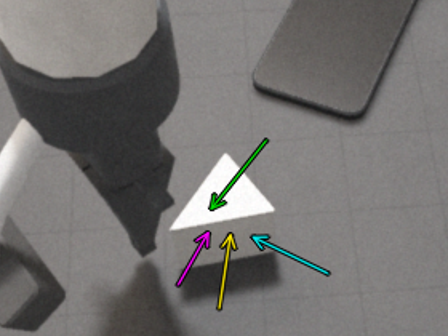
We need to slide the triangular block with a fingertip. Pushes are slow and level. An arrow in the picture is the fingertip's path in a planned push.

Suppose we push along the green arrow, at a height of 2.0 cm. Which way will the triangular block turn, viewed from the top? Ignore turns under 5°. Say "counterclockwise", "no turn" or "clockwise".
counterclockwise
